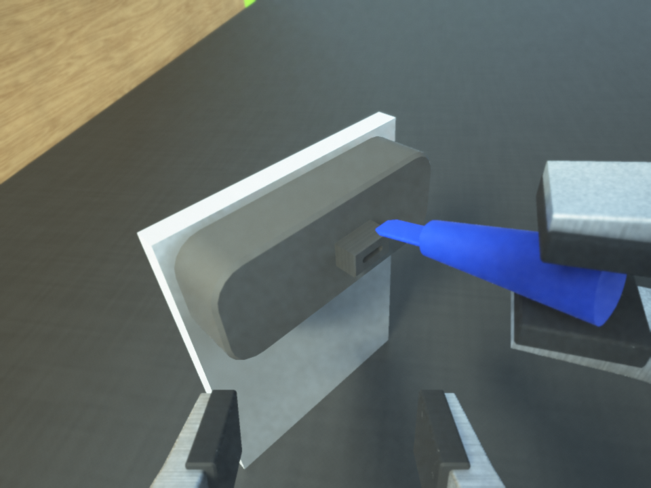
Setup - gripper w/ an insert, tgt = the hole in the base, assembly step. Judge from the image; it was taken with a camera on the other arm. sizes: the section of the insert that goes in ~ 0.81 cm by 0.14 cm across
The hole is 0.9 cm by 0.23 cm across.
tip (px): (382, 225)
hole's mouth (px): (372, 253)
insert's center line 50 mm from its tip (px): (565, 272)
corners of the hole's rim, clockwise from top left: (362, 258), (382, 244), (382, 249), (362, 264)
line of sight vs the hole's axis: 60°
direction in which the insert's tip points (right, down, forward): [-0.65, -0.22, 0.73]
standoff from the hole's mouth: 2.7 mm
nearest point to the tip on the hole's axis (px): (379, 257)
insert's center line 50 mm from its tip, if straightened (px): (557, 317)
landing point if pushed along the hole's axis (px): (375, 222)

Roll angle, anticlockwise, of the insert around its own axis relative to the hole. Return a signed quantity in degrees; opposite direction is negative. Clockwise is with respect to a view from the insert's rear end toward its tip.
0

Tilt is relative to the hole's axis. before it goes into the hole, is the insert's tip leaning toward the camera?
no

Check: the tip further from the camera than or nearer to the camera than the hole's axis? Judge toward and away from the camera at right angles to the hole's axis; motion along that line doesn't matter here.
nearer

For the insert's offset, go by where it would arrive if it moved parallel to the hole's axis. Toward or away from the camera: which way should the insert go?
Away from the camera

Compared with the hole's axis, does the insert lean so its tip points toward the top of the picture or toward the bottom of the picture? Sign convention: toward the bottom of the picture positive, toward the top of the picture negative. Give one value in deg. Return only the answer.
+10

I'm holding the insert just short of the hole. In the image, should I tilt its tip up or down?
Up

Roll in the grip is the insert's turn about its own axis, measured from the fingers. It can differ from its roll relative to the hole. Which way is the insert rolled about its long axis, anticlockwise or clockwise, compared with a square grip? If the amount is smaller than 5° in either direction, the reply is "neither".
neither

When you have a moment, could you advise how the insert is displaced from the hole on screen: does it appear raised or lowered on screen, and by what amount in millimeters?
Raised, 8.5 mm

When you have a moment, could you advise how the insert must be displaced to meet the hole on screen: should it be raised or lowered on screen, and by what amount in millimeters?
Lowered, 8.5 mm
